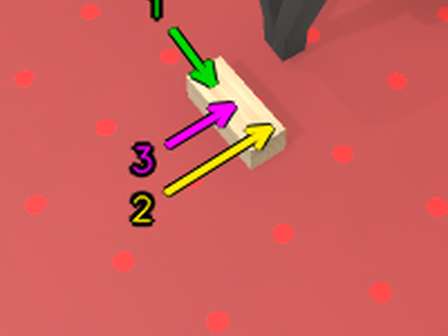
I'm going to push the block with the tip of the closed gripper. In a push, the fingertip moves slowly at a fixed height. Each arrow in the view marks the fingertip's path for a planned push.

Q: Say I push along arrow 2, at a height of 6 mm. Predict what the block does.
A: It slides, and turns counterclockwise by about 45° (seen from above).

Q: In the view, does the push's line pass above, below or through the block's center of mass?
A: Below it

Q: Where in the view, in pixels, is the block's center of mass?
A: (235, 112)

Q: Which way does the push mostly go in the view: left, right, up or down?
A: right

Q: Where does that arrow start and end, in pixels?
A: From (167, 191) to (268, 128)
